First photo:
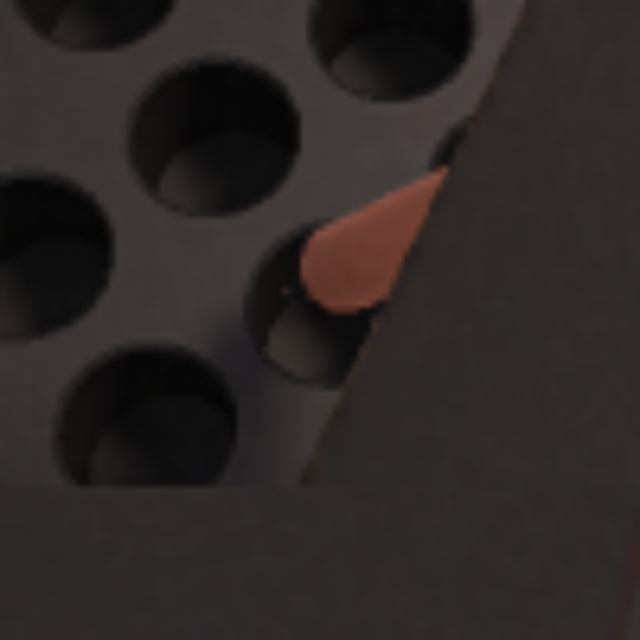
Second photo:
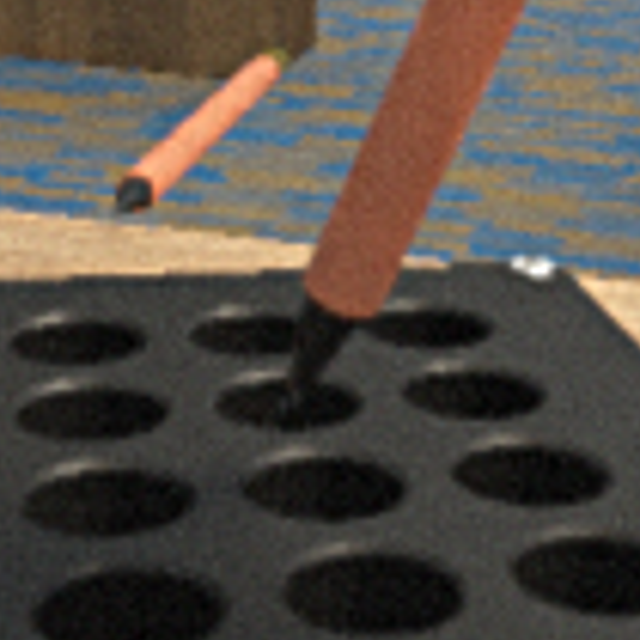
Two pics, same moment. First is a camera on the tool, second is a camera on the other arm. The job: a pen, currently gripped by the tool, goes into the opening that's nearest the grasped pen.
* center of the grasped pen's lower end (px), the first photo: (286, 293)
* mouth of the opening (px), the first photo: (333, 303)
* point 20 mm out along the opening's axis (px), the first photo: (325, 253)
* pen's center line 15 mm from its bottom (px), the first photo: (345, 266)
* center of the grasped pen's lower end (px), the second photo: (286, 411)
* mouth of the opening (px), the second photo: (324, 483)
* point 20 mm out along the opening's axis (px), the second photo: (332, 285)
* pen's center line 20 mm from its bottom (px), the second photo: (364, 242)
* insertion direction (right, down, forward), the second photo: [-0.05, 0.96, 0.28]
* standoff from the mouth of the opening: 6.9 mm
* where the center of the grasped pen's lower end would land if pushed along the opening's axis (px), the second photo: (284, 477)
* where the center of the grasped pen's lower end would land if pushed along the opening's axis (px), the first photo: (290, 309)
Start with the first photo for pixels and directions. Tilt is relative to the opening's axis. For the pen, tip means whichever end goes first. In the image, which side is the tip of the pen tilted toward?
Left
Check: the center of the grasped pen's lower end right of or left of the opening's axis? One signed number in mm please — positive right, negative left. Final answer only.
-4.0
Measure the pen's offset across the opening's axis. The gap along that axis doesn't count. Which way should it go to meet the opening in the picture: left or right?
Right
